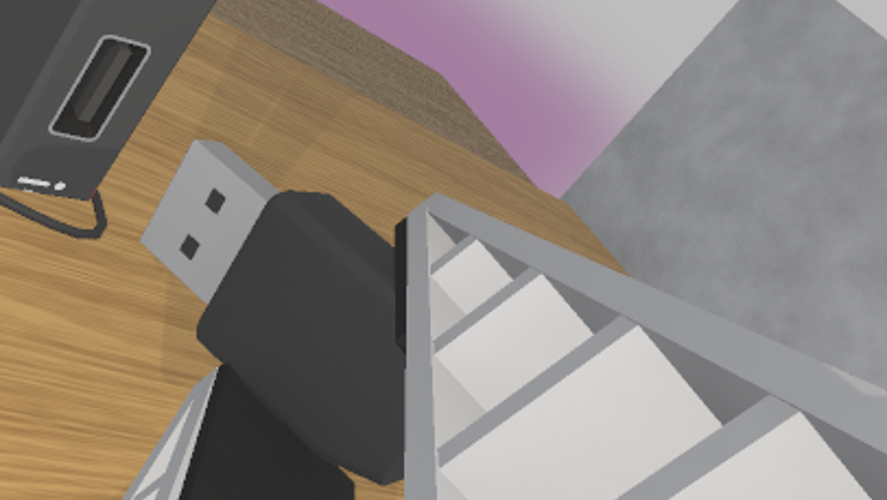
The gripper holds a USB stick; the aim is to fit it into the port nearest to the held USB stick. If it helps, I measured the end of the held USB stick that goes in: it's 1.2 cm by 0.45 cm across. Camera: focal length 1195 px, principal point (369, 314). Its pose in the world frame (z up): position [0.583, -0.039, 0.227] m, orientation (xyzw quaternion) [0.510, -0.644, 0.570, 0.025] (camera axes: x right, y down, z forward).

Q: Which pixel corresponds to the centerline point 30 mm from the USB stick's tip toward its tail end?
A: (395, 384)
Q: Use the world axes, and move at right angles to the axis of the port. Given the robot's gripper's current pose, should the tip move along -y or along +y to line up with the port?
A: +y
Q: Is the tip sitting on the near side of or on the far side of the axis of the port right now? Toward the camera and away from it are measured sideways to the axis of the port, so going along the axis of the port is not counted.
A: far side
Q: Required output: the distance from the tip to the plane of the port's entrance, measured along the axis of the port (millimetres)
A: 14.2 mm
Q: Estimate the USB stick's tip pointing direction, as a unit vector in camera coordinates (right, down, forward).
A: [-0.69, -0.61, 0.39]
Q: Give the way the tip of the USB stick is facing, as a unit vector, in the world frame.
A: [0.96, 0.24, -0.13]
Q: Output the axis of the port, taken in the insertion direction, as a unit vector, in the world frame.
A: [0.99, 0.00, 0.10]
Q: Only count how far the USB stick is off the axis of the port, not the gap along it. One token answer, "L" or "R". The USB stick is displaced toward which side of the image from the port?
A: R
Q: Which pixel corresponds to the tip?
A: (179, 191)
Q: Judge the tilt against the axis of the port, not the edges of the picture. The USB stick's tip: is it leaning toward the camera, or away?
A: toward
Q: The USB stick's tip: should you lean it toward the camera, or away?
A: away
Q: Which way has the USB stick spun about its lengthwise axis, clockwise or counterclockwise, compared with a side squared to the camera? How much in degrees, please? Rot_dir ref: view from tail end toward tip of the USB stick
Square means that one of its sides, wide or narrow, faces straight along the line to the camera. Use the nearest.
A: counterclockwise, 23.6°
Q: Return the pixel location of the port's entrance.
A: (99, 90)
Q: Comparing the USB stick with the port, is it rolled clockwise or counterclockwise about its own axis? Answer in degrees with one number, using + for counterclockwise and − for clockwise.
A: -5.2
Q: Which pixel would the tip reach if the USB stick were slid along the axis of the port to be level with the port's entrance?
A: (134, 95)
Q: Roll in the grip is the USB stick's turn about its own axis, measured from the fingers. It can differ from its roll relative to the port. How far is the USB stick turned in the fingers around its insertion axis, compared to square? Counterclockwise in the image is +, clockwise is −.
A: 11.4°
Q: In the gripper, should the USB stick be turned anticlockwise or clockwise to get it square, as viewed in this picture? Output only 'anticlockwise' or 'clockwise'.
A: clockwise
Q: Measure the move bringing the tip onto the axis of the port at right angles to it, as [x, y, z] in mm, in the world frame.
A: [0.1, 3.9, -1.0]
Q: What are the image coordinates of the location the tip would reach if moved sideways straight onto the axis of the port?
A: (143, 188)
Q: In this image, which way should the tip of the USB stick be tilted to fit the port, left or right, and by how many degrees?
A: Right, 19.1 degrees
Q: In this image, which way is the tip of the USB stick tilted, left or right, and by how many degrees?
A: Left, 19.1 degrees
